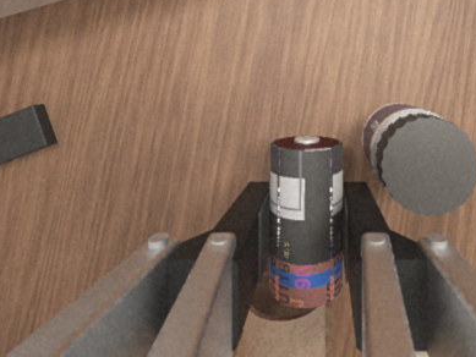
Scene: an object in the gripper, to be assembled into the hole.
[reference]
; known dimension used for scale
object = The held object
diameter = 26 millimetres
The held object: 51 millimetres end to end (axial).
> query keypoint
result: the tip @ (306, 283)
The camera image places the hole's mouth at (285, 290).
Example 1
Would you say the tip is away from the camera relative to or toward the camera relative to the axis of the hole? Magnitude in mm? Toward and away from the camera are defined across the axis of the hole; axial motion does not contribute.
toward, 9 mm
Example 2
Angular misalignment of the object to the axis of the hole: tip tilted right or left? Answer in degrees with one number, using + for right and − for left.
-0.1
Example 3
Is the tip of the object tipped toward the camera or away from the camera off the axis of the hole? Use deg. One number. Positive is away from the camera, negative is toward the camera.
0.0
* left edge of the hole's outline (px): (249, 292)
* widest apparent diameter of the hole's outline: 71 px
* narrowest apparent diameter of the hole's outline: 46 px
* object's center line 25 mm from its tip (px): (306, 211)
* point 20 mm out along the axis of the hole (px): (285, 237)
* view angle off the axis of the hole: 57.4°
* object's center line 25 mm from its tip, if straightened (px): (306, 211)
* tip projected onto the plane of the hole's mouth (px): (306, 307)
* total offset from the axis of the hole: 12 mm
